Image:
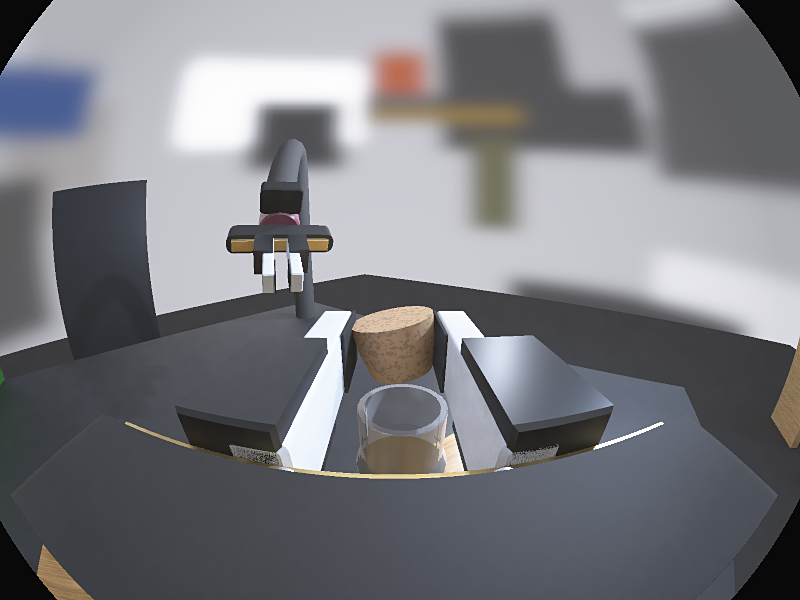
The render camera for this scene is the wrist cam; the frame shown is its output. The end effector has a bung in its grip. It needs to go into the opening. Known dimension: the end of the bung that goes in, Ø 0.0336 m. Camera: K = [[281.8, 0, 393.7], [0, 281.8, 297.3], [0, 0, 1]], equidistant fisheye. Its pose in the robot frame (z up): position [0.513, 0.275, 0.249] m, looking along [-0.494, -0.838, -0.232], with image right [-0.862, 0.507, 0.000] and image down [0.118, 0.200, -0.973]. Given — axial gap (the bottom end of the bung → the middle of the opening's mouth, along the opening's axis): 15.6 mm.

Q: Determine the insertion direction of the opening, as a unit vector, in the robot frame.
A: [0.00, 0.00, -1.00]
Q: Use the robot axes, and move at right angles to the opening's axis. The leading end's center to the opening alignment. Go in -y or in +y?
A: +y
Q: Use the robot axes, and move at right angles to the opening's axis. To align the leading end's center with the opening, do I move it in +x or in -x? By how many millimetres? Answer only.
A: +x, 3.6 mm
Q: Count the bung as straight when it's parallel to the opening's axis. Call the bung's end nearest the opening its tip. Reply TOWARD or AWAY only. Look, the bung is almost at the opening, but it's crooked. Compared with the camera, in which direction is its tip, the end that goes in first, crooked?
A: TOWARD
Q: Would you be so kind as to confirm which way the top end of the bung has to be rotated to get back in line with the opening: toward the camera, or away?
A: Toward
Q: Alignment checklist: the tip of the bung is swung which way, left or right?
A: right
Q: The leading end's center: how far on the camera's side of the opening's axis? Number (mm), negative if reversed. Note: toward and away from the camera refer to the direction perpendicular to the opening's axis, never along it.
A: -7.6
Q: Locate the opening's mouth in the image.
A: [402, 406]
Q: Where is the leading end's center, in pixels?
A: [401, 368]
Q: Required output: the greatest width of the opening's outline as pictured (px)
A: 77 px
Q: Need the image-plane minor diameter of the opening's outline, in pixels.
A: 44 px
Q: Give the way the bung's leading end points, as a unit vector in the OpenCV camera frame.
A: [0.19, 0.97, 0.18]
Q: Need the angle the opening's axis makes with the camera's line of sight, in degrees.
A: 55°
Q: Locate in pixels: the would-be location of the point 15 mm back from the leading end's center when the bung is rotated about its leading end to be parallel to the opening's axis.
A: [402, 337]
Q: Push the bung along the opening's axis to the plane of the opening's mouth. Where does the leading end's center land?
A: [401, 397]
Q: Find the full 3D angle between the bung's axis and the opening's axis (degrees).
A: 11°
